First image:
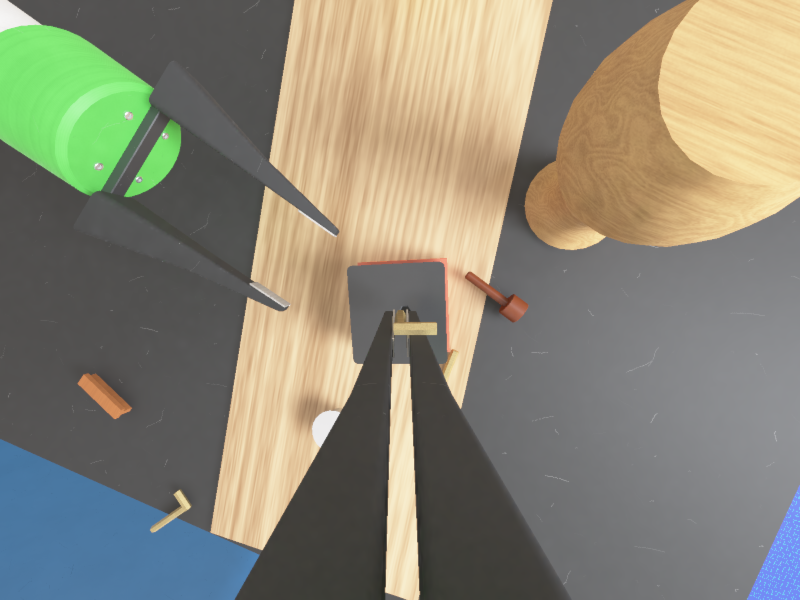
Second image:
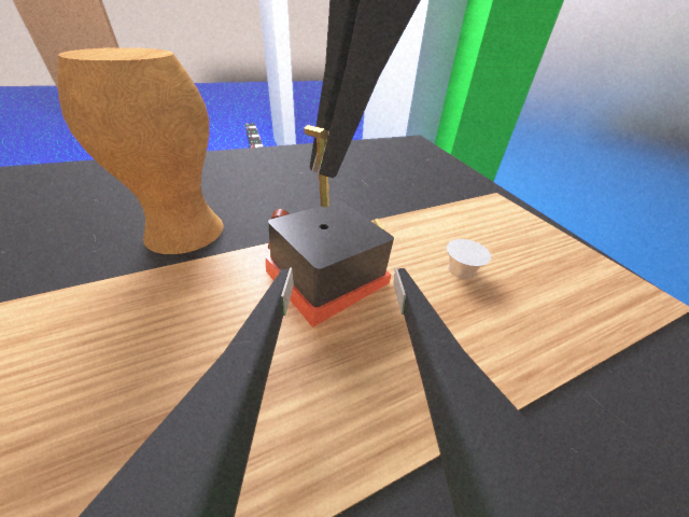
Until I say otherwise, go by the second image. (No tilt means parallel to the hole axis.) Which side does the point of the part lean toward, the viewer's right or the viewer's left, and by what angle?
The viewer's right, 6.3°

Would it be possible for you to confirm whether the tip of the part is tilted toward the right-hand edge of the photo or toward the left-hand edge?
It is tilted toward the right-hand edge.

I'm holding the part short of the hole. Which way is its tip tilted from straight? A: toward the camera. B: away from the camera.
A

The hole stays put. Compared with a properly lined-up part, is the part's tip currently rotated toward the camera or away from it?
The tip is rotated 5.5° toward the camera.
